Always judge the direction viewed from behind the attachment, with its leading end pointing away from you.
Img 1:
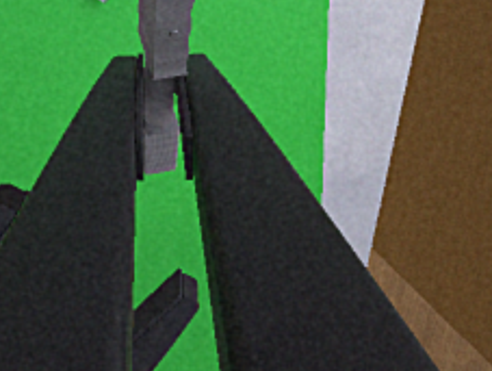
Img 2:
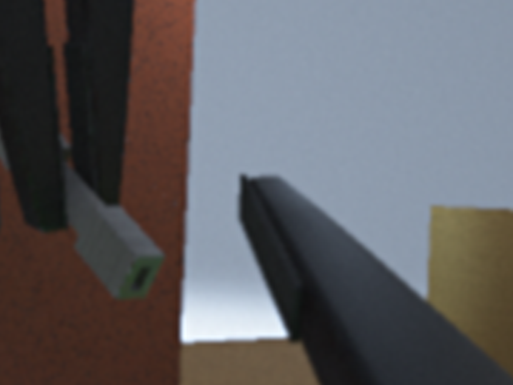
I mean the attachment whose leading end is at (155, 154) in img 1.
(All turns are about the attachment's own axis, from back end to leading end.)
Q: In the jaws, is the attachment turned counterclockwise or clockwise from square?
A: Counterclockwise
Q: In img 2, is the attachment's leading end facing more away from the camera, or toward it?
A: Toward
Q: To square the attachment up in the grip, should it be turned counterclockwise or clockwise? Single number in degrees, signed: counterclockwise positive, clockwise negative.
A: -12
